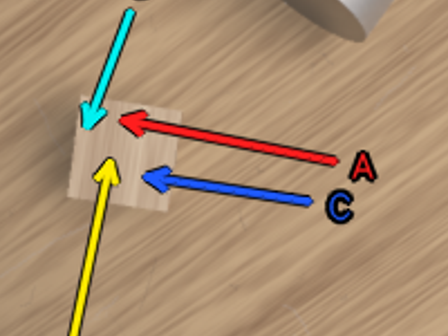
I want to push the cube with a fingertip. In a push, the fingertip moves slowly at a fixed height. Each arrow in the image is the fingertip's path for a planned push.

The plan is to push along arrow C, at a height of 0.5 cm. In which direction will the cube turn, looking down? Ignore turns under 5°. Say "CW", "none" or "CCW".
CW
